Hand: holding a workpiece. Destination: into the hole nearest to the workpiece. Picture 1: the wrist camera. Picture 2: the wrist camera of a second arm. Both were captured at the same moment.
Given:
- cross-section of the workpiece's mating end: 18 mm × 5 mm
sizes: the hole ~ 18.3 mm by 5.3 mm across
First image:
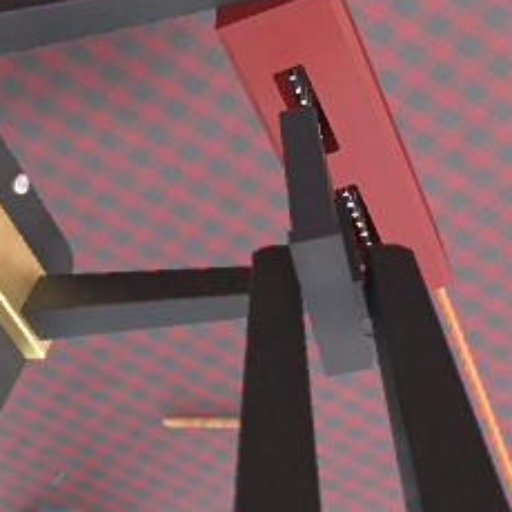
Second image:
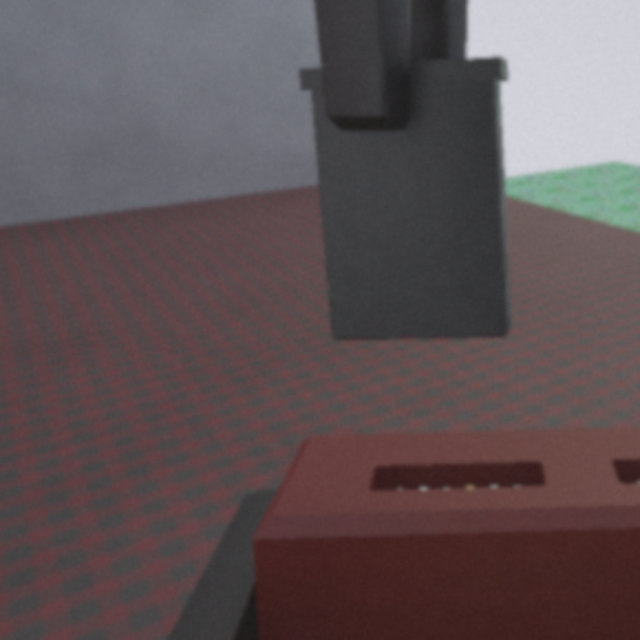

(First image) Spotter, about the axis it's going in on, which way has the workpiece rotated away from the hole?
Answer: Clockwise
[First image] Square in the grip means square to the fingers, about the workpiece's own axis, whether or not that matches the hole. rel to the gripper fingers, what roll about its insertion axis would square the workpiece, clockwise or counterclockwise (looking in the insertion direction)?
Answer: clockwise
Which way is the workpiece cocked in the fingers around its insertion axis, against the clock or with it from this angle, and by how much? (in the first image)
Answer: Against the clock, 13°
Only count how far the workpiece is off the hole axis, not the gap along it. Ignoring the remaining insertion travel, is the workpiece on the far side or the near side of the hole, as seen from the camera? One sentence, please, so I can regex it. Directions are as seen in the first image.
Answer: It is on the near side.
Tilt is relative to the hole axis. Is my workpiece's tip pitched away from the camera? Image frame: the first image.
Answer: Yes.
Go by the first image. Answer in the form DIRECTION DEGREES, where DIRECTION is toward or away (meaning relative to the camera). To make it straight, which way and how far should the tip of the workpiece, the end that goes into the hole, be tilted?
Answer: toward 3
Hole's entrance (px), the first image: (307, 113)
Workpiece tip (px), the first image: (308, 160)
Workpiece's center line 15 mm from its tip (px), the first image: (320, 232)
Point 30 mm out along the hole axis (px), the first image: (325, 250)
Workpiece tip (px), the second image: (423, 332)
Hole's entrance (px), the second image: (458, 475)
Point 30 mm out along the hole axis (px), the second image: (452, 195)
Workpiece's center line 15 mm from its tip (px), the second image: (413, 186)
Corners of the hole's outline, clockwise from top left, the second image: (375, 465), (542, 461), (546, 486), (367, 491)
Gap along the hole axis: 15.8 mm
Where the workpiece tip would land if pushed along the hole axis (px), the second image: (427, 475)
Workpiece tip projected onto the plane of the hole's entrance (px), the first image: (300, 97)
